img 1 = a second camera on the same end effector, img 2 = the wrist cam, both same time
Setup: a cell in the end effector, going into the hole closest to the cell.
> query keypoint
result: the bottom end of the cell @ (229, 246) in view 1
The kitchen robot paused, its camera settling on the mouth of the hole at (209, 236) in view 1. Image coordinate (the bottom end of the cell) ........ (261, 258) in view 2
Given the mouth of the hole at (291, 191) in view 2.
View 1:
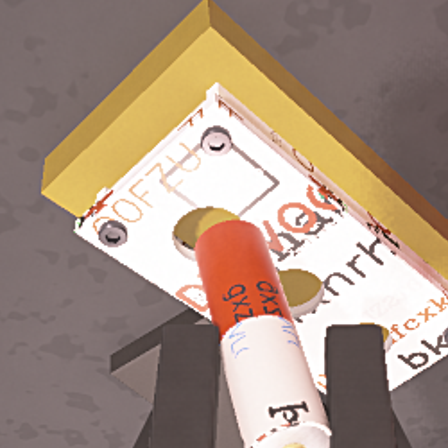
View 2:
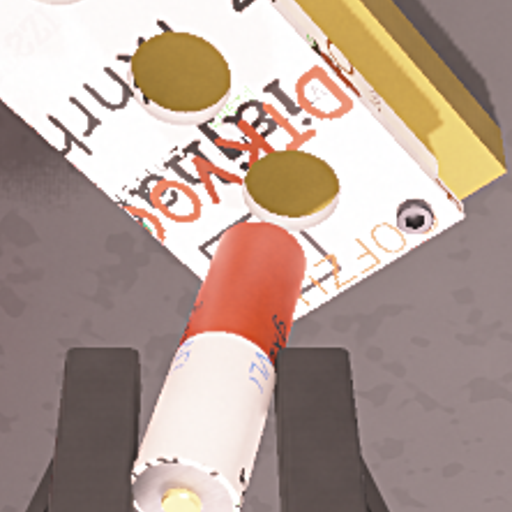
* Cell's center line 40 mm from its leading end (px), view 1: (277, 403)
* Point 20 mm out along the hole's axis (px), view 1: (215, 302)
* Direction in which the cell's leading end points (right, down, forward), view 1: [-0.23, -0.73, 0.65]
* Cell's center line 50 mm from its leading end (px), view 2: (182, 500)
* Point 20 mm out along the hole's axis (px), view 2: (284, 273)
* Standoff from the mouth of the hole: 10.2 mm
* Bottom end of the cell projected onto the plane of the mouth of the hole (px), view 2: (266, 218)
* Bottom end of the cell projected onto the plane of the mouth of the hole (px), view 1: (226, 214)

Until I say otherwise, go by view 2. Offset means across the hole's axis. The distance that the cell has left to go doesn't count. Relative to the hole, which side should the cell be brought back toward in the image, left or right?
Right

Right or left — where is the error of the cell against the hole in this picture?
Left

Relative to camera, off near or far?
Far

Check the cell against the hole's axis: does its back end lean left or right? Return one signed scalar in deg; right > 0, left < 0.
-7.3

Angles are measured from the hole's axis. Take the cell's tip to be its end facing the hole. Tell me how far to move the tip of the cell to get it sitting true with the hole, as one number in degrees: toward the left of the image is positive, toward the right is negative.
7.3°
